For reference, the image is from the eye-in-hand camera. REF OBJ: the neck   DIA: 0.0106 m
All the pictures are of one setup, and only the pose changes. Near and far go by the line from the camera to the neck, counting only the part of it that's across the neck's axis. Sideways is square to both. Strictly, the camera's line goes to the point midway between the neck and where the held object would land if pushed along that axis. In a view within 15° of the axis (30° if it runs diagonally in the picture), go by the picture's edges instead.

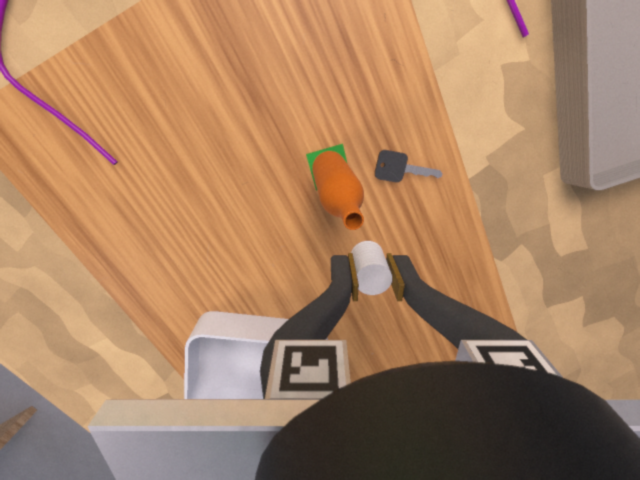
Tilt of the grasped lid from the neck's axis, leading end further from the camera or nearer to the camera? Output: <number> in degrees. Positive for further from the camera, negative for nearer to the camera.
2
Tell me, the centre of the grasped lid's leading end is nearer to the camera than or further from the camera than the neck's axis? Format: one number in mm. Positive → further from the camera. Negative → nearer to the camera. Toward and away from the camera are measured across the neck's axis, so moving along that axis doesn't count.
4.5
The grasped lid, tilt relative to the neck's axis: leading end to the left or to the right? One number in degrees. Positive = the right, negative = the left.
4

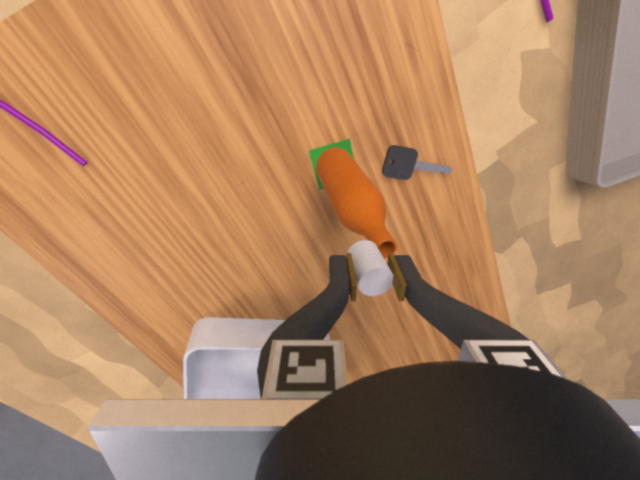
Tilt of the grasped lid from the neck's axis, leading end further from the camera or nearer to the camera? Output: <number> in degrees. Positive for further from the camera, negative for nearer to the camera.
1
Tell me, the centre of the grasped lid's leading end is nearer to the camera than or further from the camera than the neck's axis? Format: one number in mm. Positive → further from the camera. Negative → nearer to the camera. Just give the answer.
-8.5
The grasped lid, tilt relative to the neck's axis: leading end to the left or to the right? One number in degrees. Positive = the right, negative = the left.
1

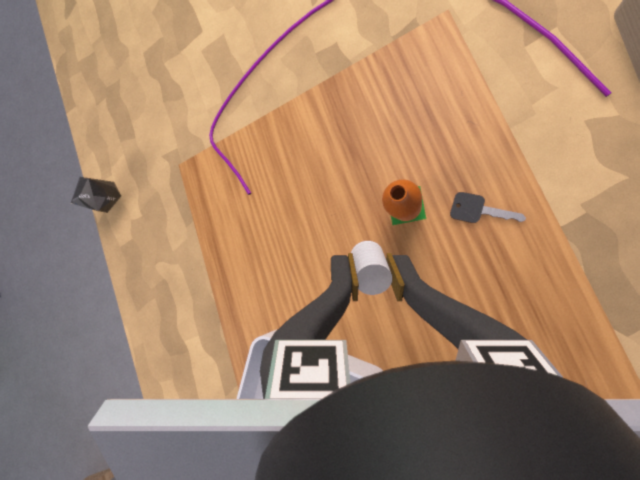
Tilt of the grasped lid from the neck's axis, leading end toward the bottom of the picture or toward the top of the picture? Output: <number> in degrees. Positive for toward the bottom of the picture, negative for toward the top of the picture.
-24
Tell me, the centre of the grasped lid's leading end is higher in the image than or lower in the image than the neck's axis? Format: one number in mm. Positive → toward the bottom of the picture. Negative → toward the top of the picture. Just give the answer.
32.4
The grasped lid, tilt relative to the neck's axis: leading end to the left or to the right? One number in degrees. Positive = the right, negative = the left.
-16

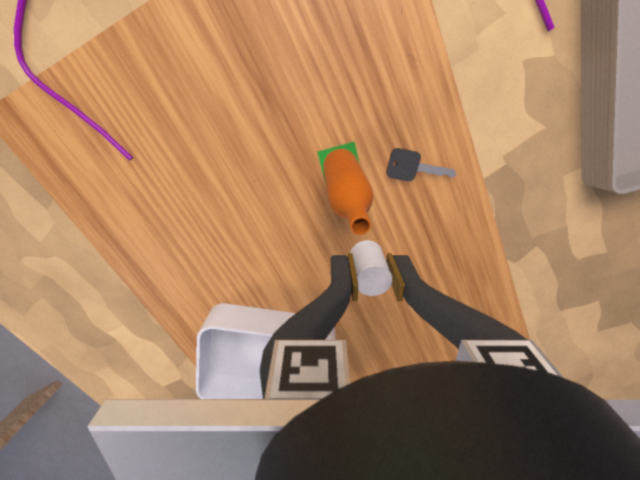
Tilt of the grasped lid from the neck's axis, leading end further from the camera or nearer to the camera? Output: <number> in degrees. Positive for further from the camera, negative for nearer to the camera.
-1
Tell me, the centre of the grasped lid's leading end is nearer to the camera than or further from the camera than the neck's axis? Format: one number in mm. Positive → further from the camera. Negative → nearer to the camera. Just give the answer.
0.3
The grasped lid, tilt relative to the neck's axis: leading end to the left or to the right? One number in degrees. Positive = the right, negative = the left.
0

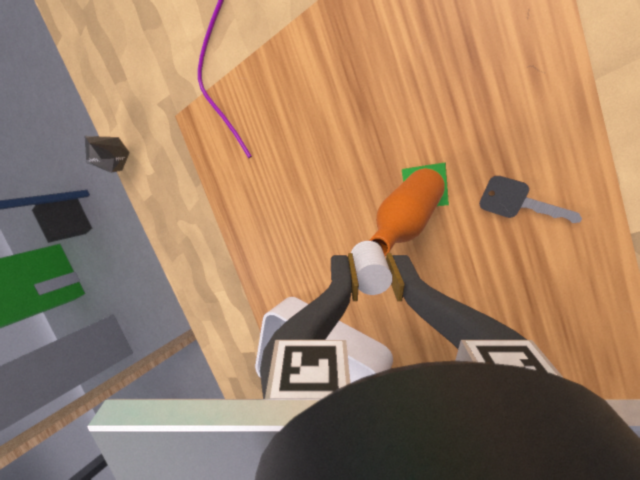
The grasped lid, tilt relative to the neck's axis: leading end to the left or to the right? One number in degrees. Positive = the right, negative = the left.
-24

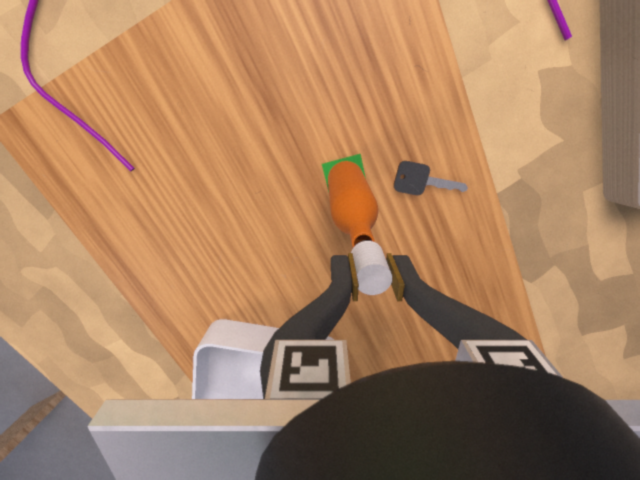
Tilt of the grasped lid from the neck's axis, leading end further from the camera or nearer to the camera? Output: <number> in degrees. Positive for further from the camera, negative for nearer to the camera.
0
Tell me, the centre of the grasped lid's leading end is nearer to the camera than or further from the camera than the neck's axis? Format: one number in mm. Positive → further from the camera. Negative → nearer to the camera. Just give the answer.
0.0
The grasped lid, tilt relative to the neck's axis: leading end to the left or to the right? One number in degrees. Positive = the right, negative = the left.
0

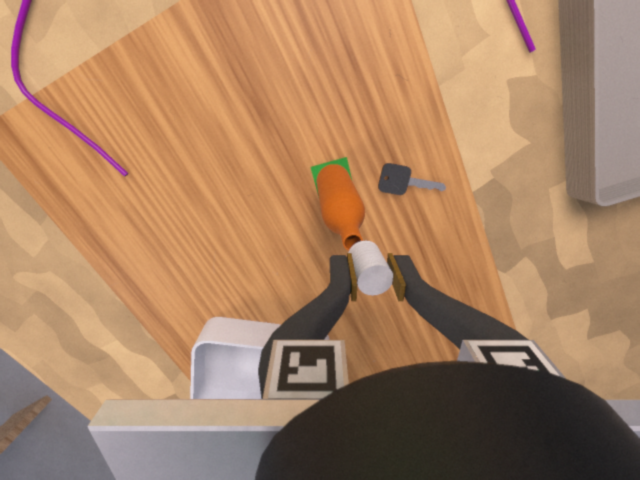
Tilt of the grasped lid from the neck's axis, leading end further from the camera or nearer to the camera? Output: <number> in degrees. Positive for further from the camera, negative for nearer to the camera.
-2
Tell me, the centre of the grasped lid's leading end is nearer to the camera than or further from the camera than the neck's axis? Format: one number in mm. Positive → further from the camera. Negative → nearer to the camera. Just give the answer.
-7.0
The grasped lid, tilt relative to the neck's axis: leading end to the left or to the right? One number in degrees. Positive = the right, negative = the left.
-3

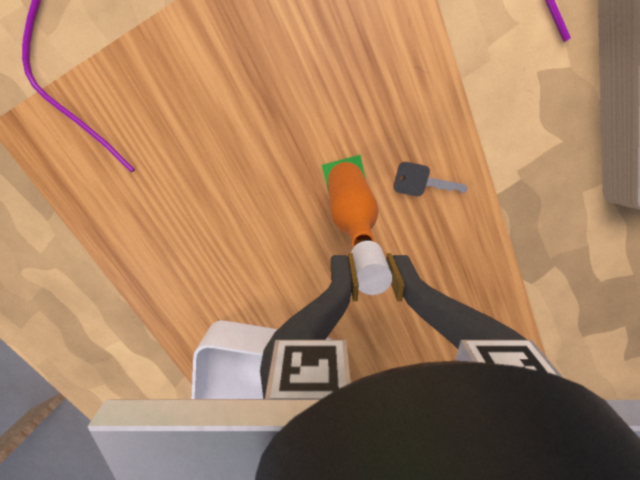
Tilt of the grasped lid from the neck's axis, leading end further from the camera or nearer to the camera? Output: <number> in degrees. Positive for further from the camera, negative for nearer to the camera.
0
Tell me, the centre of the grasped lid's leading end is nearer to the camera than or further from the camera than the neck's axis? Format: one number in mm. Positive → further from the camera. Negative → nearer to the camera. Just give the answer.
0.2
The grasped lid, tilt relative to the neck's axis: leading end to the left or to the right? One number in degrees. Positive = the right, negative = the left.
0
